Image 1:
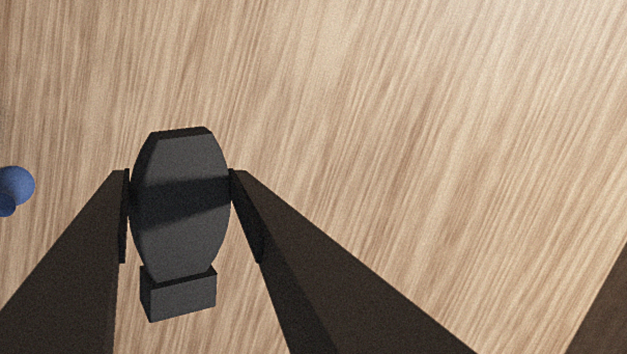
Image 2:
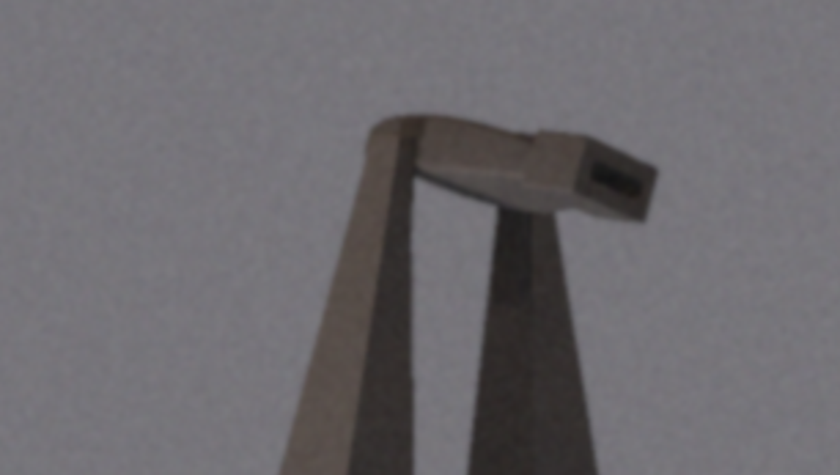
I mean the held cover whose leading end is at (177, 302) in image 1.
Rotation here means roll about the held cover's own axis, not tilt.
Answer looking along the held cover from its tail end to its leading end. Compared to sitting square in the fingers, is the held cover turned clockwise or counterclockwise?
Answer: Counterclockwise

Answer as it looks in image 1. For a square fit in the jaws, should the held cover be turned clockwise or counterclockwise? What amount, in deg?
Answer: Clockwise, 18 degrees

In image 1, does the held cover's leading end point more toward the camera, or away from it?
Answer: Away
